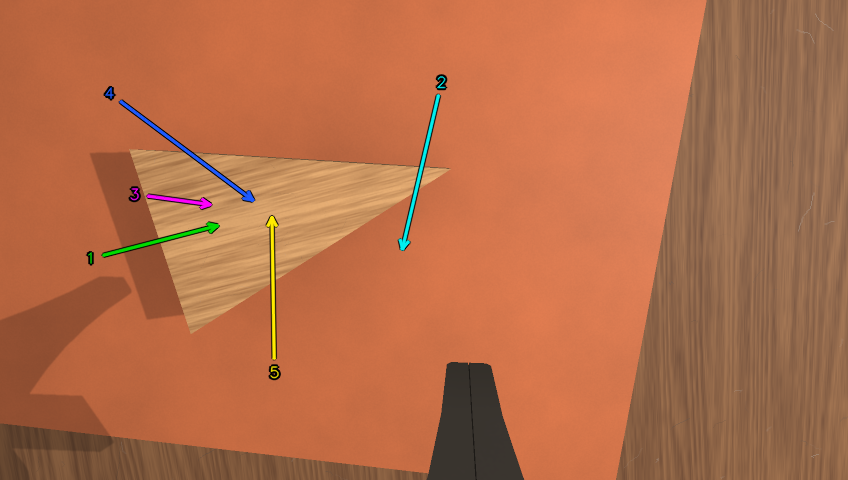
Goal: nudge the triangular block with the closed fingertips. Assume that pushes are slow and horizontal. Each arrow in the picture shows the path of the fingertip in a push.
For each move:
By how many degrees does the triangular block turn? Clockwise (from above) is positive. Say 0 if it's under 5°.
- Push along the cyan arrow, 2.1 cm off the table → 34
